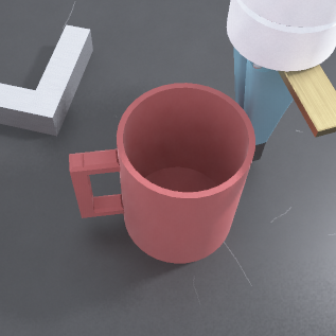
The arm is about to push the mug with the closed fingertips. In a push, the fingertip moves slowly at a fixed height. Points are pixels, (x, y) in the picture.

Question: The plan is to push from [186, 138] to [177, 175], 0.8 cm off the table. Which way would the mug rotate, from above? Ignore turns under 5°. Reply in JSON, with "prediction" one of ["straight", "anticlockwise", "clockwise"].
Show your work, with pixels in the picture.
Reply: In the picture, it goes mostly down.
The center of mass is at [171, 185]. Projected to the push's height, it's at [169, 207].
The push's line passes through the center of mass.
Pushing down, through the center of mass, slides it with almost no turn.
Answer: {"prediction": "straight"}
